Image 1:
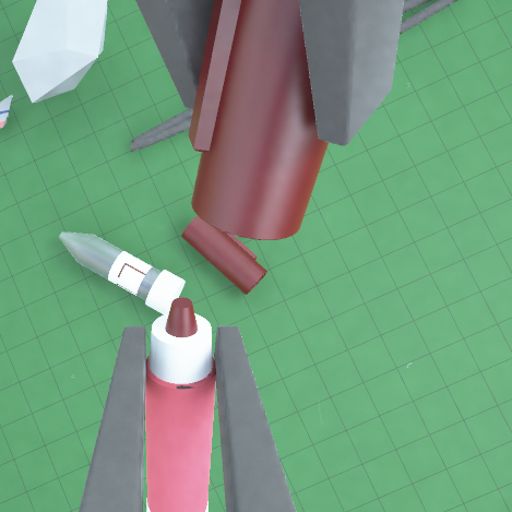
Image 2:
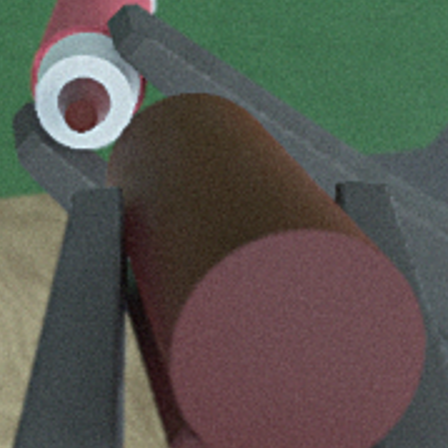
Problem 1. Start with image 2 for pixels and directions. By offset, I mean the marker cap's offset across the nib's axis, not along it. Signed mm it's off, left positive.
-13.8 mm

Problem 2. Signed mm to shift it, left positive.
13.8 mm

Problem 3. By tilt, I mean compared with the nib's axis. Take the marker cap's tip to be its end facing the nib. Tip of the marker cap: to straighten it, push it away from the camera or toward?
Toward

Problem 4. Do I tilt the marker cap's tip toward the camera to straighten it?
Yes.

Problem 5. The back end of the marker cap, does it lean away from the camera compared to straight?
No

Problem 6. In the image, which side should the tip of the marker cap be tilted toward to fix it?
Right

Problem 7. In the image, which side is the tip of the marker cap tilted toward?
Left

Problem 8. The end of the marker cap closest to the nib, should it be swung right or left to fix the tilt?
It should be swung right.

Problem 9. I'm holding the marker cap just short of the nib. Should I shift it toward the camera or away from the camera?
I should shift it away from the camera.
